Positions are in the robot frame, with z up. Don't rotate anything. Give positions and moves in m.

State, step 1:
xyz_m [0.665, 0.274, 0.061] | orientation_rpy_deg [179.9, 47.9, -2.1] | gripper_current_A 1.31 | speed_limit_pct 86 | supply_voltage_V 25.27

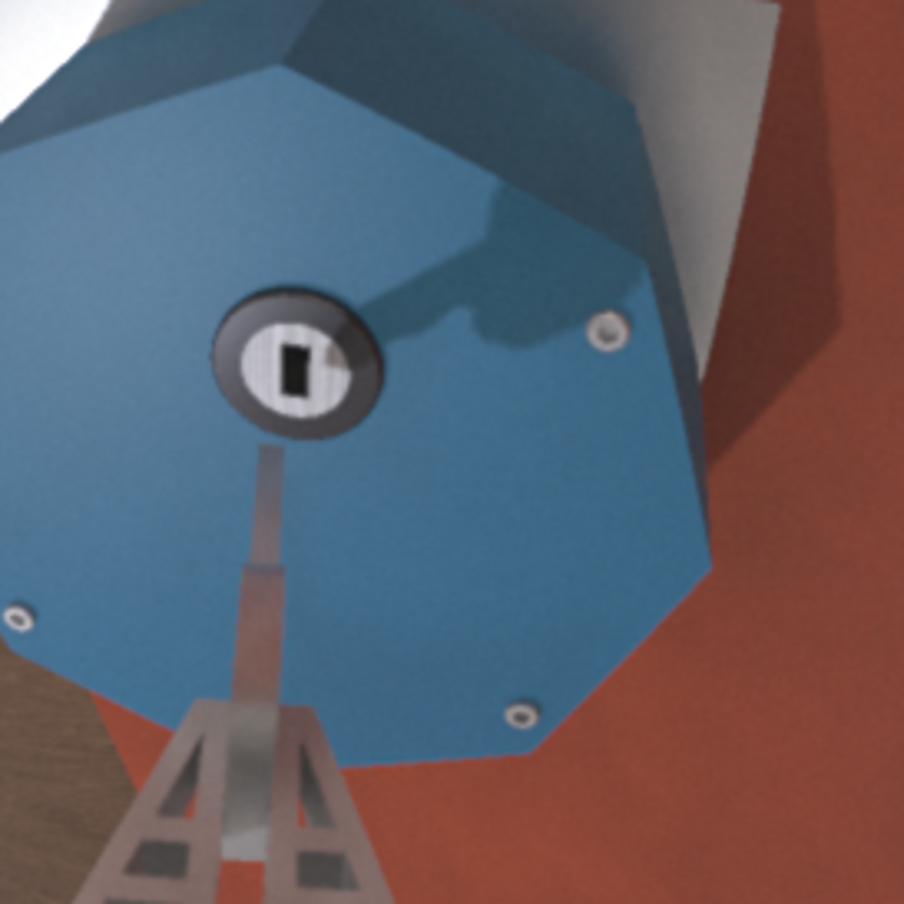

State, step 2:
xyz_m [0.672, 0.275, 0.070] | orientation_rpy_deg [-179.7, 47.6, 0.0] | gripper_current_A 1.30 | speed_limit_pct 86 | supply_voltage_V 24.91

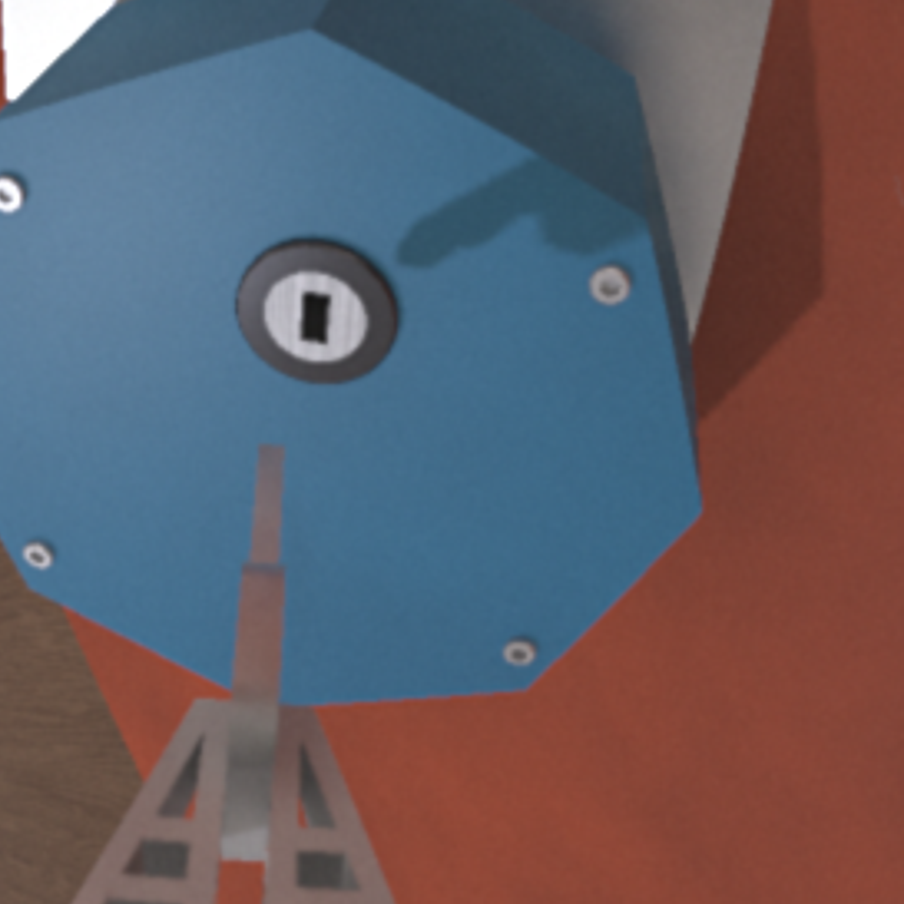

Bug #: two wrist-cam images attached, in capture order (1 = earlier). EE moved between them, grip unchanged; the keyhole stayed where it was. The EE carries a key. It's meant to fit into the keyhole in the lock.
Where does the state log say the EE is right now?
[0.672, 0.275, 0.070]
